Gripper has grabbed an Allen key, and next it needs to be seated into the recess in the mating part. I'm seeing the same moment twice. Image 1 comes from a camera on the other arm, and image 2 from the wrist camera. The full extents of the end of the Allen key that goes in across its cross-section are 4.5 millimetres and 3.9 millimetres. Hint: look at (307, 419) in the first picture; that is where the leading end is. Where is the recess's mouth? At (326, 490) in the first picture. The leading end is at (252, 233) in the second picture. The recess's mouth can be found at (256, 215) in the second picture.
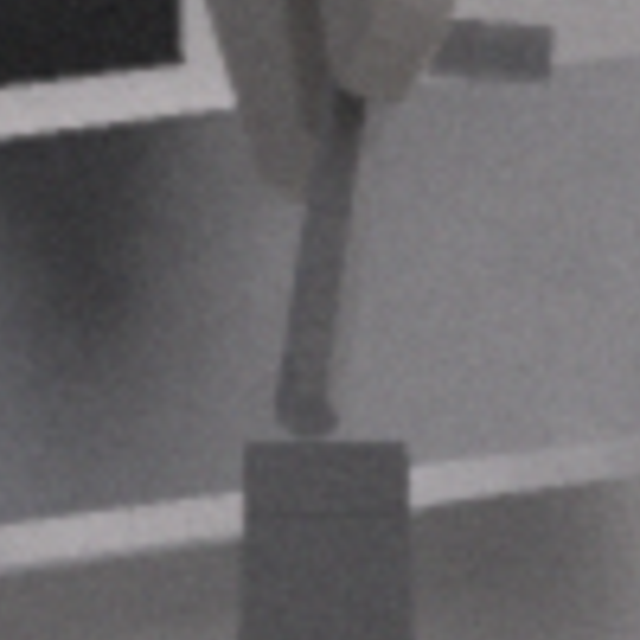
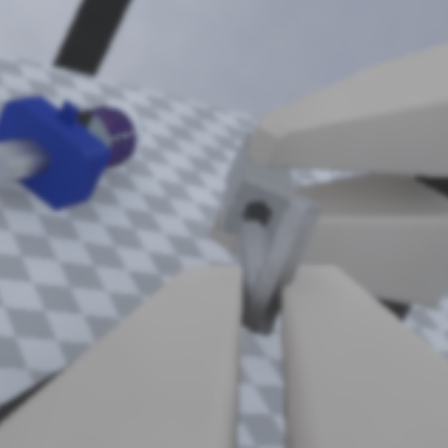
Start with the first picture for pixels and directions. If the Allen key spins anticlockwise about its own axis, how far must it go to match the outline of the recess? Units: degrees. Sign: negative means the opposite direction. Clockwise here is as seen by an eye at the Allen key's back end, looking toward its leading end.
-2
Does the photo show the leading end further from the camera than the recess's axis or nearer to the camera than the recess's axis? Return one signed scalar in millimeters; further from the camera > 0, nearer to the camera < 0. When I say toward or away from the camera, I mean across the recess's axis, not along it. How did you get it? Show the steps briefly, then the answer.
The first picture: leading end at (307, 419), recess at (326, 490)
The second picture: leading end at (252, 233), recess at (256, 215)
Let g be the gap along the axis, d the offset away from the first picture's camera, and s the offset to the right in the first picture
s ≈ -1.2 mm
In the first picture it looks 4.6 mm out along the axis: 0.73 g - 0.69 d = 4.6
In the second picture it looks -0.7 mm across the axis (right is positive): -0.92 d + 0.39 s = -0.7
Solving: g = 6.5 mm, d = 0.3 mm
So: 0.3
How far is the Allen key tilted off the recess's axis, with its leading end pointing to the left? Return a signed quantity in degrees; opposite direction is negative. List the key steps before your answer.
Leading end at (307, 419)
30 mm back along its center line: (348, 133)
If it were straight, that would be at (310, 131)
The difference has a component of 38.1 px to the right
At about 13.58 px/mm, that's 38.1 / 13.58 = 2.8 mm
Its back end leans asin(2.8 / 30) = 5° that way, so its leading end points to the left
So: 5
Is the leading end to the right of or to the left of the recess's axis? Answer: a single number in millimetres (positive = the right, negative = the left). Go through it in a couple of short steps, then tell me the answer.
Leading end at (307, 419), recess at (326, 490)
Gap along the axis ≈ 6.5 mm
Pushed straight in, it lands at (307, 492)
Its miss has a component of 19.0 px to the left
Scale that way ≈ 16.01 px/mm
Offset = 19.0 / 16.01 = 1.2 mm
So: -1.2
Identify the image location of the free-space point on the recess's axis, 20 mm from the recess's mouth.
(326, 277)
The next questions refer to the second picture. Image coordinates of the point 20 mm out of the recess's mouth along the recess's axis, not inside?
(256, 255)
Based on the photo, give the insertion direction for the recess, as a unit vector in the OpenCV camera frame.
[0.02, -0.18, 0.98]
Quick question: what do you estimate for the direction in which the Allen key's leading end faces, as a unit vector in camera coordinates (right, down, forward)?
[-0.02, -0.09, 1.00]
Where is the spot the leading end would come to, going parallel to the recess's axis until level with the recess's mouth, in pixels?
(252, 220)
